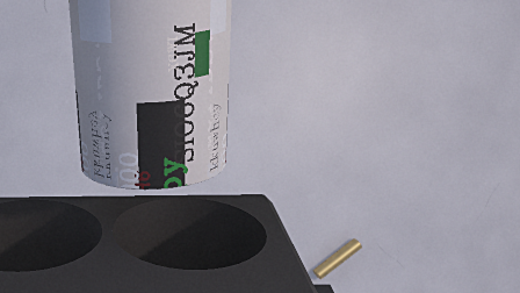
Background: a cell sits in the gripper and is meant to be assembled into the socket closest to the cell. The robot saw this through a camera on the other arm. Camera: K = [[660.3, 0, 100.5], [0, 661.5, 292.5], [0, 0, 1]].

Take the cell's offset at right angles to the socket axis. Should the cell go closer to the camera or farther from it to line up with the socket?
Closer

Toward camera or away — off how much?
5.8 mm away from the camera.

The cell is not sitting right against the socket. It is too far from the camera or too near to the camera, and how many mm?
Too far from the camera, by 5.8 mm.

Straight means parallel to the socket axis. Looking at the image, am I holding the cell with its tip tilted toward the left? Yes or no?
No

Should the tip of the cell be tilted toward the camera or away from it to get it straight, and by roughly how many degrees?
Away from the camera, 3°

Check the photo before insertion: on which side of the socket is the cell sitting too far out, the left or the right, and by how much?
The left, 8.9 mm

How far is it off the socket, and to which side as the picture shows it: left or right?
8.9 mm to the left

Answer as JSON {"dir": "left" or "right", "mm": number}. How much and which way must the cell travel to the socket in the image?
{"dir": "right", "mm": 8.9}
